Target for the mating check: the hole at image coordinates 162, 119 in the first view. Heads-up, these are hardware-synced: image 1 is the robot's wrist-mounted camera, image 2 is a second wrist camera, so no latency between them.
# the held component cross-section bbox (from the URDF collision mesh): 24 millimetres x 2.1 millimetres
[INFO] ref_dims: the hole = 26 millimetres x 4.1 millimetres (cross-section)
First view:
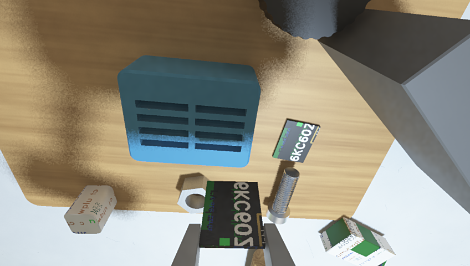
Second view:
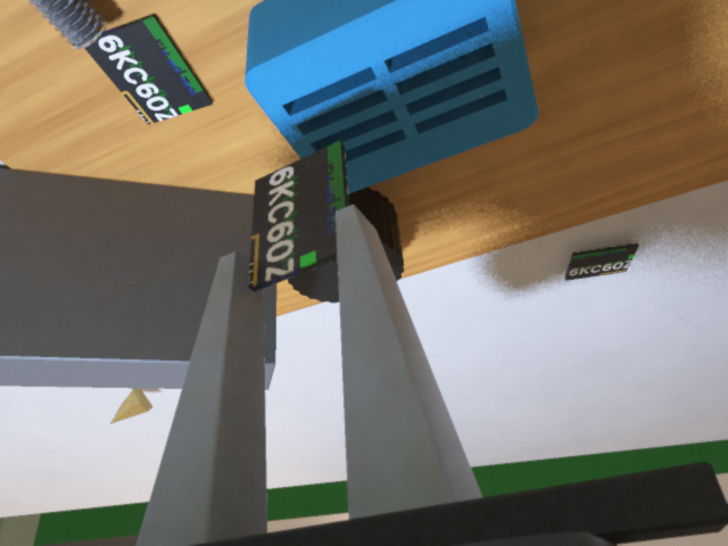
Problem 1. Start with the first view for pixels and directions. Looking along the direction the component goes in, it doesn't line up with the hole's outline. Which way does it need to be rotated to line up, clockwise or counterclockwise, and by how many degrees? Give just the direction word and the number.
clockwise 4
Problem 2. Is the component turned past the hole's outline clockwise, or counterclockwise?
counterclockwise
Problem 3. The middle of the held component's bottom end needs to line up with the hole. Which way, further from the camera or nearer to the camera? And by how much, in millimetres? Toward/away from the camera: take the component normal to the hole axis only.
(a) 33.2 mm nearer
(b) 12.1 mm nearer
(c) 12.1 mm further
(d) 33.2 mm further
b
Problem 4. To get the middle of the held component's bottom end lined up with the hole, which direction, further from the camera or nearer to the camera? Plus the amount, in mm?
Nearer, 12.1 mm
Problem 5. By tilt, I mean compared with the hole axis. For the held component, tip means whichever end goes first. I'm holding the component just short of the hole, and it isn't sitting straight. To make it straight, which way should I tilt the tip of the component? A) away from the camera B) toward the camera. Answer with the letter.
A
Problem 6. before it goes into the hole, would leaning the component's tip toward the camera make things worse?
yes
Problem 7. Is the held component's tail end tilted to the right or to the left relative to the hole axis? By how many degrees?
0°
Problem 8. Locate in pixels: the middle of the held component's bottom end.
(232, 182)
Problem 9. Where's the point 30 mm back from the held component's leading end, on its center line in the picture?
(232, 241)
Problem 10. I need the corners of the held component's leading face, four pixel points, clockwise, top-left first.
(207, 180), (257, 181), (257, 184), (207, 183)
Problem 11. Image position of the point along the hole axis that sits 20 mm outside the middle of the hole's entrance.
(151, 140)
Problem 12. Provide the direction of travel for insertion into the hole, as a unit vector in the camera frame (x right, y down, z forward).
[-0.02, -0.52, 0.86]
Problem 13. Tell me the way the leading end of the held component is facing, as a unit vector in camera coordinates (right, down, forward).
[-0.01, -0.55, 0.84]
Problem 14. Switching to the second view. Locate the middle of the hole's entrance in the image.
(452, 92)
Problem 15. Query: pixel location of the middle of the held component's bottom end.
(298, 163)
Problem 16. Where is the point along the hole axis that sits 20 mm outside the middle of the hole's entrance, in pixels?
(466, 144)
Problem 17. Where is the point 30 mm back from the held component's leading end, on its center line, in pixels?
(299, 264)
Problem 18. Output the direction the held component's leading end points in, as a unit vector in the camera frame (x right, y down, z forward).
[-0.07, -0.81, 0.58]
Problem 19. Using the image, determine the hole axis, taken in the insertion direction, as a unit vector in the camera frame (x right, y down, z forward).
[-0.08, -0.83, 0.55]
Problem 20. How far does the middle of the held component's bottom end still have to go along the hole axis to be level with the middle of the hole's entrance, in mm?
24.4 mm
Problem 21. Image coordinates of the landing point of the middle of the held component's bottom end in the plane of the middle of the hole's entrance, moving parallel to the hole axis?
(297, 96)
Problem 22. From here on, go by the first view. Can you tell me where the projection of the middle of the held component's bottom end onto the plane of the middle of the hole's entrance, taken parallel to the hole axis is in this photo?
(231, 152)
